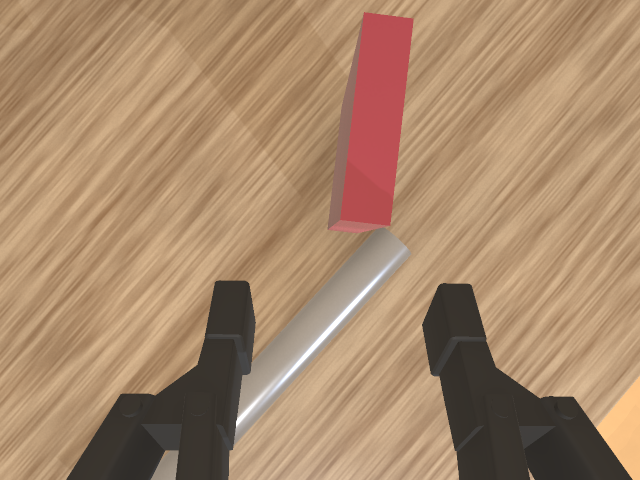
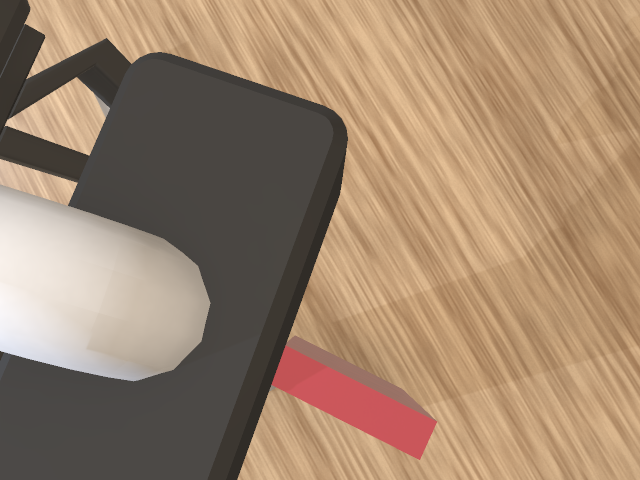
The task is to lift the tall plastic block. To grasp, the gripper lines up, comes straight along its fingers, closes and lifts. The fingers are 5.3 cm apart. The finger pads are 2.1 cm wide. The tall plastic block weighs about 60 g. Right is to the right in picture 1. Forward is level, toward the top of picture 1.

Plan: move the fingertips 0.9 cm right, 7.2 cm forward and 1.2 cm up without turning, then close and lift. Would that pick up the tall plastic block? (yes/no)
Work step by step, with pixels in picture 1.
Open fingertips: [281, 44] and [474, 50]
Their height above the table: 8.4 cm
Way in: clear.
The fingers overlap it by 1.1 cm from their tips.
Width at the pads: 1.5 cm
Once gripped, the pads press on it head-on.
Weight: about 60 g
Center of mass: [359, 151]
The pads can hold that.
Answer: yes
